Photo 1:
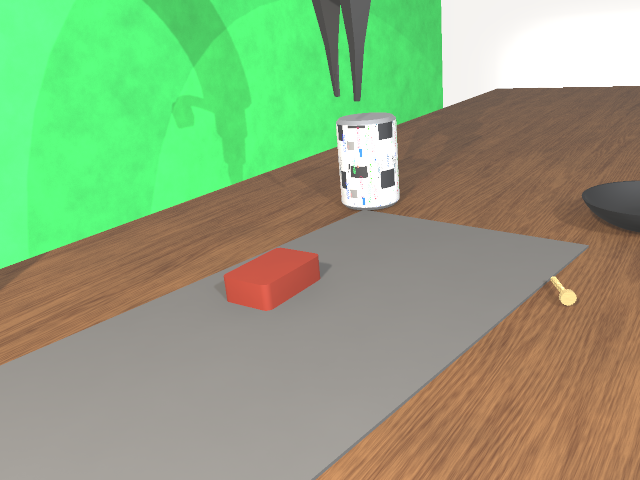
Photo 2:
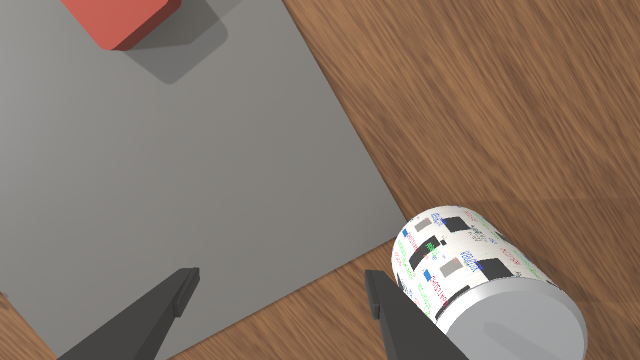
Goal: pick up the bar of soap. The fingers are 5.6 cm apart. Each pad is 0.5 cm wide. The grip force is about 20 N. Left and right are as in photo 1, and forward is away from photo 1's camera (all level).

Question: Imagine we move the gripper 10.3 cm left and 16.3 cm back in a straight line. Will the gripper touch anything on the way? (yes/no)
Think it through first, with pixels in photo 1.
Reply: Path of the gripper's tip: (346, 98) to (223, 132)
Height above the table: 14.6 cm to 14.6 cm
Nothing is in the way.
Answer: no
